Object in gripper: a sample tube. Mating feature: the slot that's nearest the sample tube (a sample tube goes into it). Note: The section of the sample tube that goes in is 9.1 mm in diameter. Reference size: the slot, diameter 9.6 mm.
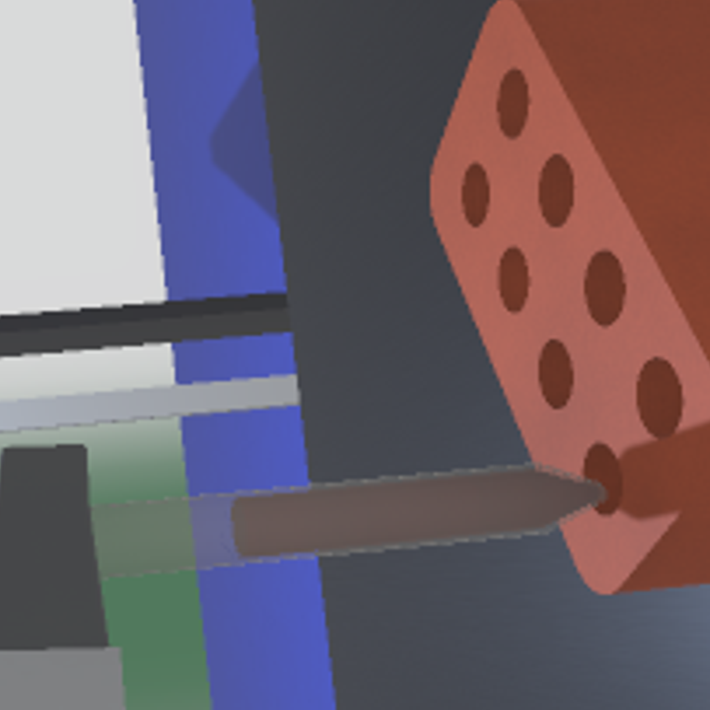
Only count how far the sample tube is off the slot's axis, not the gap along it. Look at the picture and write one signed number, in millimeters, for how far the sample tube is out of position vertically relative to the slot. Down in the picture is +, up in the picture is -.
+2 mm
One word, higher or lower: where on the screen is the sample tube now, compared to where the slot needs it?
lower
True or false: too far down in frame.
True
